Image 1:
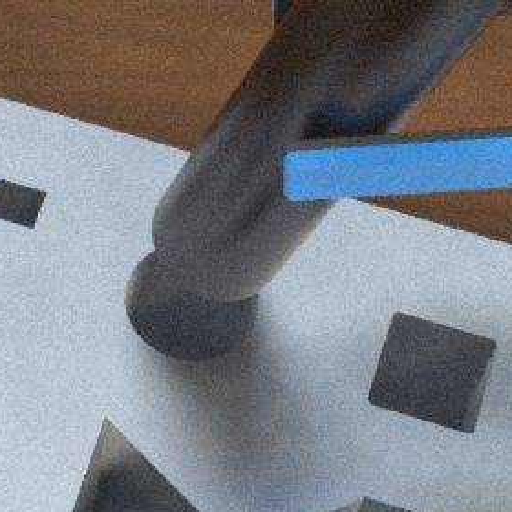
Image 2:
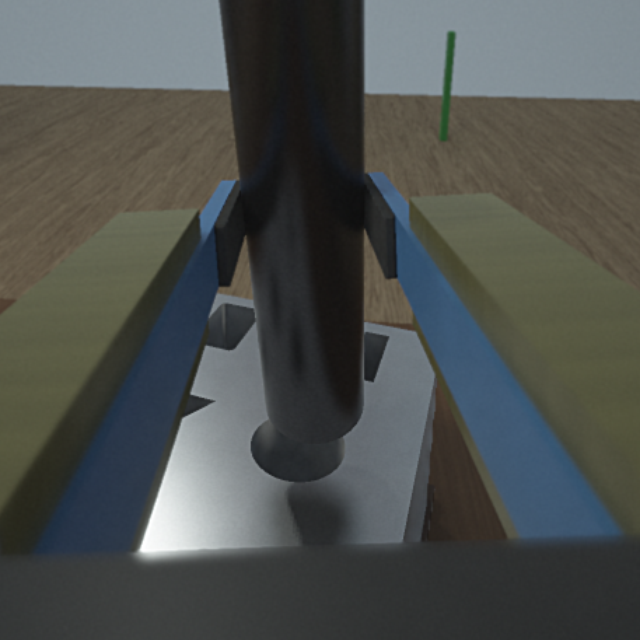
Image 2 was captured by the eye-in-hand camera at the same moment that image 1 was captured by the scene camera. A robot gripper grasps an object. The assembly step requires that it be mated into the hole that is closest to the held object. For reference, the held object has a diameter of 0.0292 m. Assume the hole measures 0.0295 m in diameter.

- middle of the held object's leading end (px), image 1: (217, 237)
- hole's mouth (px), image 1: (191, 300)
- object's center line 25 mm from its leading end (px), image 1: (257, 185)
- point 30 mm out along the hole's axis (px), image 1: (203, 232)
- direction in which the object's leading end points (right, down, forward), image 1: [-0.24, 0.33, 0.91]
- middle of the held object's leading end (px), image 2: (314, 399)
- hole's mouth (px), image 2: (297, 444)
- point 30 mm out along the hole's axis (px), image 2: (299, 360)
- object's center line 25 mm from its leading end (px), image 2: (310, 338)
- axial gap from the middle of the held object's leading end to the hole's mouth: 19.8 mm
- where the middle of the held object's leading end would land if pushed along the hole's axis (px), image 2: (312, 454)
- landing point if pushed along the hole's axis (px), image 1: (209, 281)
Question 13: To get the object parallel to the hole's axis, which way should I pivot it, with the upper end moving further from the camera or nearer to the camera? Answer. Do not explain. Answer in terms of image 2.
further
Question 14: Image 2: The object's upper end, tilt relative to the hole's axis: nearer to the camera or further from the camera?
nearer
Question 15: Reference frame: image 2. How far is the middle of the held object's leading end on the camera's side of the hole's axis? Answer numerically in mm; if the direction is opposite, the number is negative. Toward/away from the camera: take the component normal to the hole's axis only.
+3.8
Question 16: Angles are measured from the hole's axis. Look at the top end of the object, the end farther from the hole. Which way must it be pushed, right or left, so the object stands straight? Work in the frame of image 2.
Right
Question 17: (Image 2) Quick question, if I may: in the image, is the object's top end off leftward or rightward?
It is off 3° leftward.
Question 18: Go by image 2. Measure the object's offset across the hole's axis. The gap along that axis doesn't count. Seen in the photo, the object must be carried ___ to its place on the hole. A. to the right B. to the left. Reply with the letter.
B
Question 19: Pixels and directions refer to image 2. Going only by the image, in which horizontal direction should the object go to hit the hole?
Leftward
